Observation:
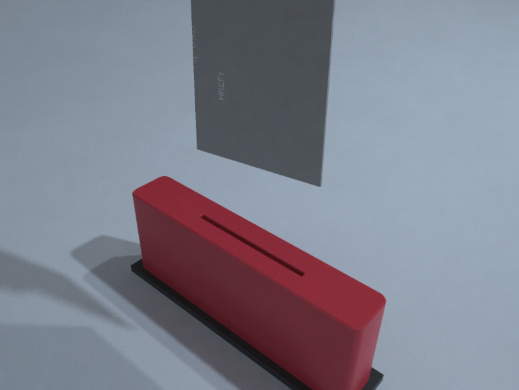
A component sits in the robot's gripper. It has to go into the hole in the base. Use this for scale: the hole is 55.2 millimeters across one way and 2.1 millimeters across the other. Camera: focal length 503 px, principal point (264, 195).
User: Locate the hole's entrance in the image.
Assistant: (248, 242)
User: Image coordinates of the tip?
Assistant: (254, 166)
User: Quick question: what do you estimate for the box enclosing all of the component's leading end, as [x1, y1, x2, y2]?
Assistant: [199, 149, 317, 186]
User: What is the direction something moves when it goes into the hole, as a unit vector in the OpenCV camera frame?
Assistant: [-0.02, 0.82, 0.57]
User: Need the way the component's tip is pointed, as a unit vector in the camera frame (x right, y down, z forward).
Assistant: [-0.02, 0.90, 0.43]
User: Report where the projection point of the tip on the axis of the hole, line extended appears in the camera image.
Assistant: (249, 156)
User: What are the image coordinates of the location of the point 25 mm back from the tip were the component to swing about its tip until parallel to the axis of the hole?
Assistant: (255, 99)
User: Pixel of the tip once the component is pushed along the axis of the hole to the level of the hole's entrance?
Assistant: (253, 253)
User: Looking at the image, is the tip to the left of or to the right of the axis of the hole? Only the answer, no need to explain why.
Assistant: right
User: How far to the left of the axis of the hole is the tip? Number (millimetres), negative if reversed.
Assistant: -1.9
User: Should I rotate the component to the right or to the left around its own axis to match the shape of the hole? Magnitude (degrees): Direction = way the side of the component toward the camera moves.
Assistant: 3 degrees left
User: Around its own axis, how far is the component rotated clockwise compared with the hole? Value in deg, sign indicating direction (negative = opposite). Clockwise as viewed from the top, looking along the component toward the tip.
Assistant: -3
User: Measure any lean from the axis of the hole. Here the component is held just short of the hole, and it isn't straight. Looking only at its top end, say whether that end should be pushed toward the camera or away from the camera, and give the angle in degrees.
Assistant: Toward the camera, 9°
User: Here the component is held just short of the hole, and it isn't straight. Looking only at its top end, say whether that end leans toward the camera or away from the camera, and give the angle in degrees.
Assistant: Away from the camera, 9°
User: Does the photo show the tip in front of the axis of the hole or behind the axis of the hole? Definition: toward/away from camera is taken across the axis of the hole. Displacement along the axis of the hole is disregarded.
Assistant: in front
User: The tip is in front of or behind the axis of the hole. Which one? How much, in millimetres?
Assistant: 6.8 mm in front
